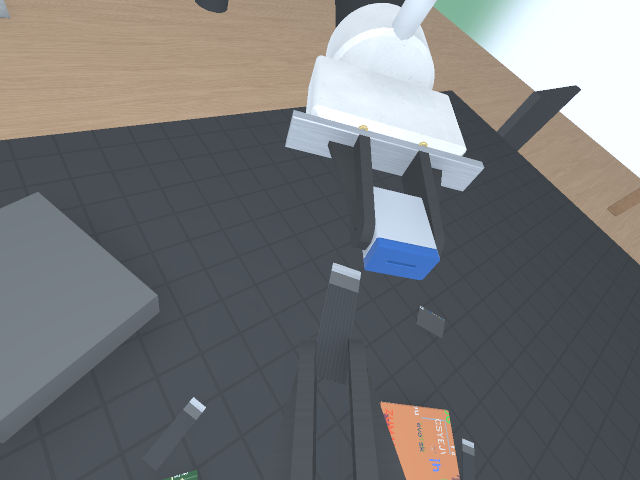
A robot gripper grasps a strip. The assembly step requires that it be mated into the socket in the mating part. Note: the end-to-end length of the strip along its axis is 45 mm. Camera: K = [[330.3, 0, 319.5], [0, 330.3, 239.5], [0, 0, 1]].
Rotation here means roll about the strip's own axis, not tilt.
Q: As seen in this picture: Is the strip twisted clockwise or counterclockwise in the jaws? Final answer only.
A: Clockwise
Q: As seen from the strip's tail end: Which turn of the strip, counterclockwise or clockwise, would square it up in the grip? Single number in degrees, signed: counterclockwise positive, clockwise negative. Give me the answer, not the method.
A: 19
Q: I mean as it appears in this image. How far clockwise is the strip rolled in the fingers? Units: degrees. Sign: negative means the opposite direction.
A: 19
